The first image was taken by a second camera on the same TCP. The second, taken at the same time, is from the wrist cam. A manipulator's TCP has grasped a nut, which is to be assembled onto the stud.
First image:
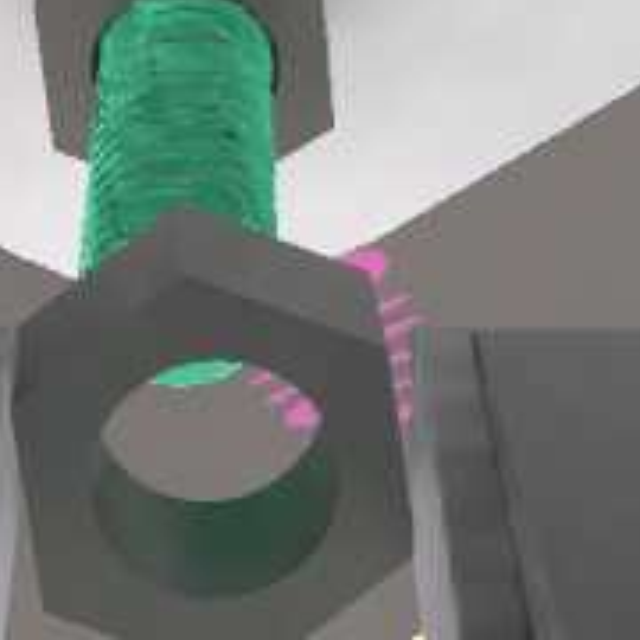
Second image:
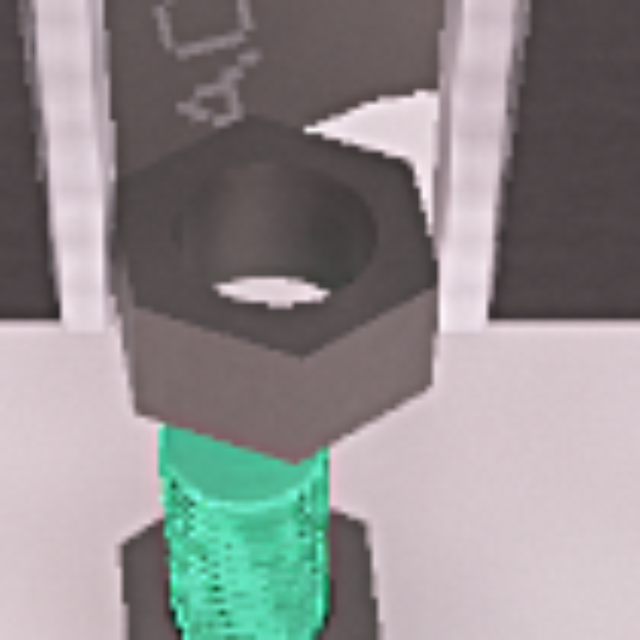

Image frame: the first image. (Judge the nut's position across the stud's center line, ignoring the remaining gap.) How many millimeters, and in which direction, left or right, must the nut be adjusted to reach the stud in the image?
0.9 mm, left
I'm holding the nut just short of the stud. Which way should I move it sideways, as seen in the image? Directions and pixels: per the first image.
Left.
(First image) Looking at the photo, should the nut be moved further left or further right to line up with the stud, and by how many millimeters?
Further left, 0.9 mm
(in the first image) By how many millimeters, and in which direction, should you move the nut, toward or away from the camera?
0.7 mm away from the camera
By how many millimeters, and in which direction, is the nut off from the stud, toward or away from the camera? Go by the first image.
0.7 mm toward the camera
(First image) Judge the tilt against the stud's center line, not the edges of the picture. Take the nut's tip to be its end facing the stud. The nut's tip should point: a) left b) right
b
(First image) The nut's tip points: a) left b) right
a
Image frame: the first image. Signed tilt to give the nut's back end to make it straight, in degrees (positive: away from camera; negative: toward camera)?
+13.5°
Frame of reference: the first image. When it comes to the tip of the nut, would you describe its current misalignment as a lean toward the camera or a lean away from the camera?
Away
